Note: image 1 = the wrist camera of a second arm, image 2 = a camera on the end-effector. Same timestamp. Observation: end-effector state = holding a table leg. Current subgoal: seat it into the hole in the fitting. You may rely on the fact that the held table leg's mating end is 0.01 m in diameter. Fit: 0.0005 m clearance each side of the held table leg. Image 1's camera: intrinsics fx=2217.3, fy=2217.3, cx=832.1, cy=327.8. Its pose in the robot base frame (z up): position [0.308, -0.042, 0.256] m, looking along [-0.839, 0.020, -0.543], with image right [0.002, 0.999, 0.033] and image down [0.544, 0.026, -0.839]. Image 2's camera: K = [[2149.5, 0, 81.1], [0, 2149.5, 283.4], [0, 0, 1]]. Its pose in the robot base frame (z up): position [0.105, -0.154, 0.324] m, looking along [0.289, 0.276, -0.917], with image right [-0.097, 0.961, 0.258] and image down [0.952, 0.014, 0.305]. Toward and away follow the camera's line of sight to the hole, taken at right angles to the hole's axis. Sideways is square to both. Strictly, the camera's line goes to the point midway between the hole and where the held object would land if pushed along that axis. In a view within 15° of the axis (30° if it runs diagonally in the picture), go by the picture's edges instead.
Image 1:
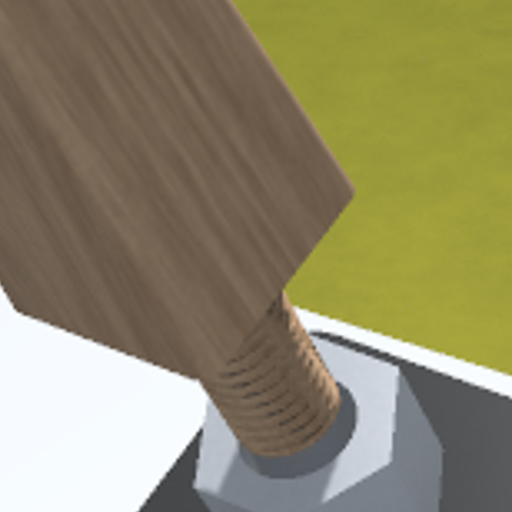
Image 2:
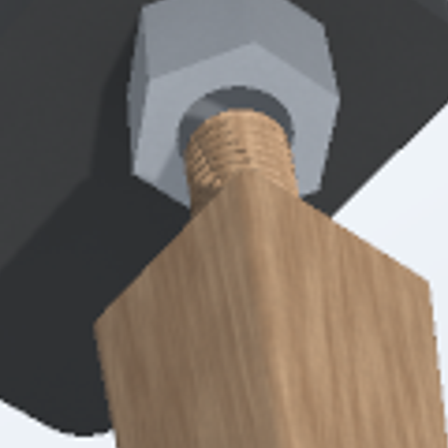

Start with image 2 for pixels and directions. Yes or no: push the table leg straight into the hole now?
Yes. It's lined up and straight, so push it straight in.
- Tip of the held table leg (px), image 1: (288, 413)
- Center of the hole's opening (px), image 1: (297, 426)
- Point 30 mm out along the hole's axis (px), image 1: (163, 212)
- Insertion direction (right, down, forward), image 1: [0.16, 0.59, 0.79]
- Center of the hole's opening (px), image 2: (235, 136)
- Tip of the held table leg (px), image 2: (237, 152)
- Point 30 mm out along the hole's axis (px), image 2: (264, 338)
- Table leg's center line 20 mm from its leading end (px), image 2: (257, 283)
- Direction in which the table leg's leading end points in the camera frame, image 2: [-0.03, -0.61, 0.80]
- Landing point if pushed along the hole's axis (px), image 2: (235, 137)
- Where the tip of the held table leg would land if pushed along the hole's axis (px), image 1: (297, 428)
